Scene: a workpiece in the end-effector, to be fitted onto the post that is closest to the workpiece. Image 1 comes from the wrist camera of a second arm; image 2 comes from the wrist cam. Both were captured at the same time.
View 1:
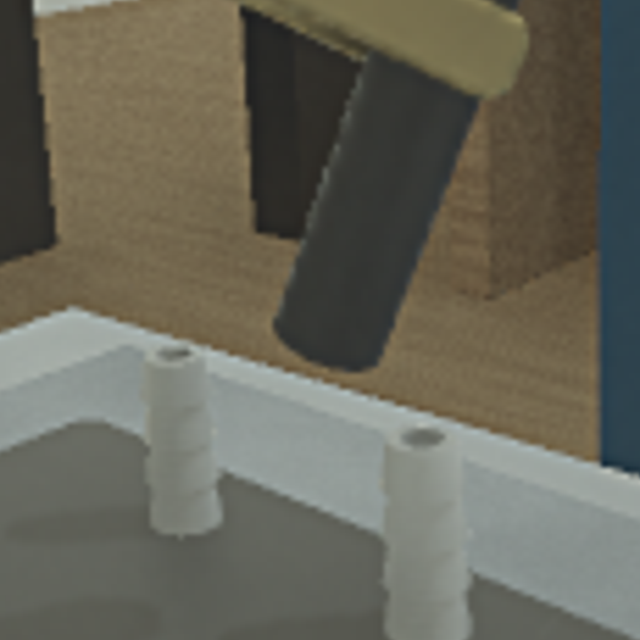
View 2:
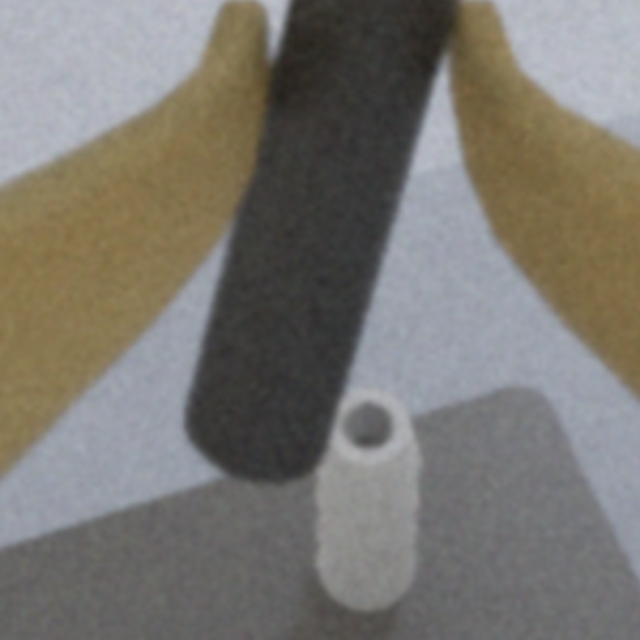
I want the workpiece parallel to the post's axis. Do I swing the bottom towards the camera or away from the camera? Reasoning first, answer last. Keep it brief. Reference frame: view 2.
Bottom at (255, 430)
30 mm back along its center line: (346, 99)
If it were straight, that would be at (238, 170)
The difference has a component of 87.9 px away from the camera
At about 10.95 px/mm, that's 87.9 / 10.95 = 8.0 mm
Its tail end leans asin(8.0 / 30) = 15° that way, so its bottom points towards the camera
Answer: away

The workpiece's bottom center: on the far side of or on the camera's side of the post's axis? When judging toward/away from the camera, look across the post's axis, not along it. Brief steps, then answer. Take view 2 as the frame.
View 2: bottom at (255, 430), post at (368, 425)
View 1: bottom at (325, 343), post at (421, 438)
Let g be the gap along the axis, d the offset away from view 2's camera, and s the offset to the right in view 2
s ≈ -9.1 mm
In view 2 it looks -0.4 mm out along the axis: 0.54 g + 0.84 d + 0.05 s = -0.4
In view 1 it looks 9.7 mm out along the axis: 0.91 g + 0.22 d - 0.35 s = 9.7
Solving: g = 8.5 mm, d = -5.4 mm
Answer: camera's side

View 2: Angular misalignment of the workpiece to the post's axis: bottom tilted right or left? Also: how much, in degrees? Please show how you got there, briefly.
Bottom at (255, 430)
30 mm back along its center line: (346, 99)
If it were straight, that would be at (238, 170)
The difference has a component of 108.9 px right
At about 14.45 px/mm, that's 108.9 / 14.45 = 7.5 mm
Its tail end leans asin(7.5 / 30) = 14° that way, so its bottom points left
Answer: left, 14°
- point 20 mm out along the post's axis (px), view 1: (415, 248)
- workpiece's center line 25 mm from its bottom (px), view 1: (407, 122)
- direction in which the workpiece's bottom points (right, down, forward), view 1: [-0.28, 0.88, 0.38]
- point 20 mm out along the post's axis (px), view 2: (368, 274)
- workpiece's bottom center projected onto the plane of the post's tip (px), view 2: (259, 491)
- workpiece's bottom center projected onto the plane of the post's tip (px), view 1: (329, 420)
